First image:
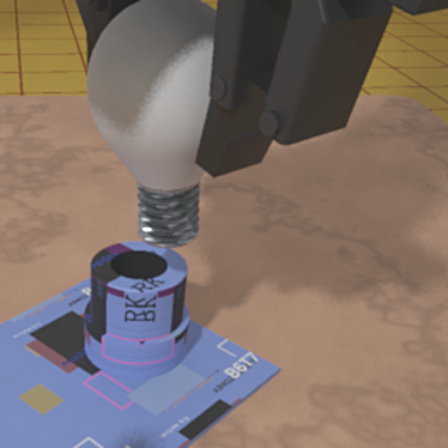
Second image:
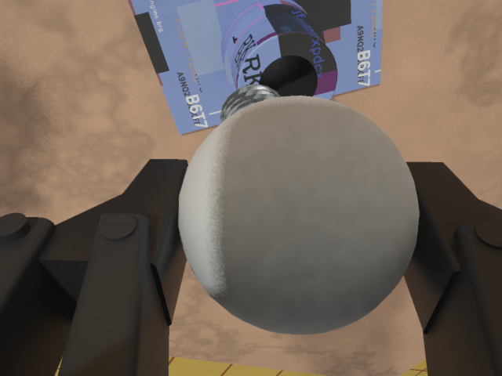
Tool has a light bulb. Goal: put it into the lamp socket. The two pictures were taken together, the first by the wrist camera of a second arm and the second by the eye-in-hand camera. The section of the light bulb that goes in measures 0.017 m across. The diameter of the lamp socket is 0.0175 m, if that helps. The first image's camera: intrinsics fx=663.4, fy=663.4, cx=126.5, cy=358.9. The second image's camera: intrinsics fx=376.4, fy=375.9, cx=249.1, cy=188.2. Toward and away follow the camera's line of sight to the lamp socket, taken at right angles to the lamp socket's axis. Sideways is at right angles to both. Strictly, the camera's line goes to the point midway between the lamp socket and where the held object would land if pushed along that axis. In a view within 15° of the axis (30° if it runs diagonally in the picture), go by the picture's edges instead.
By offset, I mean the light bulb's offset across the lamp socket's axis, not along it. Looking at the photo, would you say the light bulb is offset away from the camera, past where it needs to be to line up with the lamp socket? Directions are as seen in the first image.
No
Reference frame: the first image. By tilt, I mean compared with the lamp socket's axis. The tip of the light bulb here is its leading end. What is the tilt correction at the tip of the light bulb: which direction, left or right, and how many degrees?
Left, 4°
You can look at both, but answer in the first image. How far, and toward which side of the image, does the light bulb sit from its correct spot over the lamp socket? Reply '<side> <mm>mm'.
right 7.9mm
